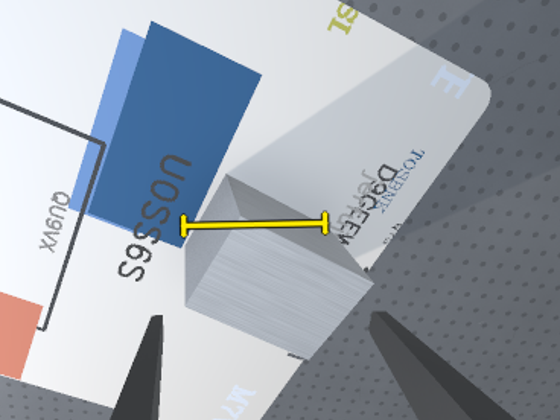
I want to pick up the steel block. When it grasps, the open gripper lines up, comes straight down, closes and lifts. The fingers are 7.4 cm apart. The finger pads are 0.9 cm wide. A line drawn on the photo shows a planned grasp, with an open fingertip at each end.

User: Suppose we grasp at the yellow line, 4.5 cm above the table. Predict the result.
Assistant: It slips out of the fingers as they lift.
